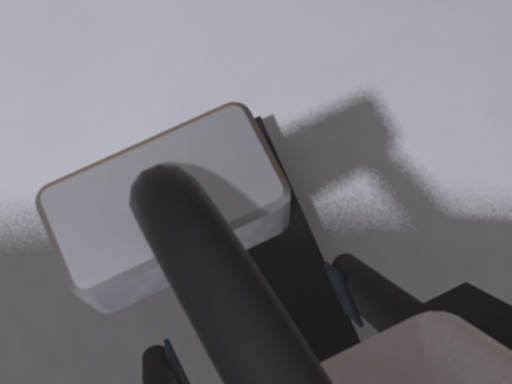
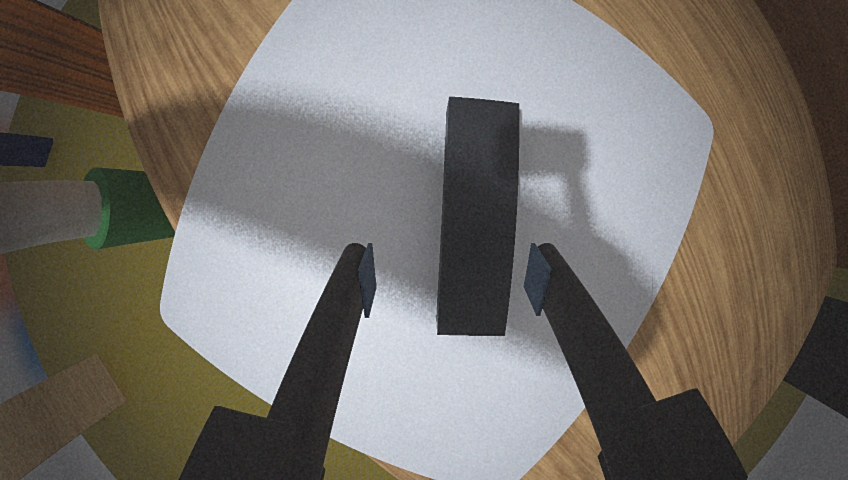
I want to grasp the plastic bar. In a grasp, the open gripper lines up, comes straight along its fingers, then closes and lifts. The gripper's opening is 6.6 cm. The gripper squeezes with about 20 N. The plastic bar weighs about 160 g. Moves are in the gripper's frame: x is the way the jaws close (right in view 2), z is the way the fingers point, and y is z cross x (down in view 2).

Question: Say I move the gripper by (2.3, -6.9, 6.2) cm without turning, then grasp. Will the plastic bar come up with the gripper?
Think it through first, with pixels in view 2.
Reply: Open fingertips: (428, 97) and (544, 103)
Their height above the table: 4.2 cm
Way in: clear.
Between the pads: nothing. They close 0.9 cm short of it.
Answer: No.
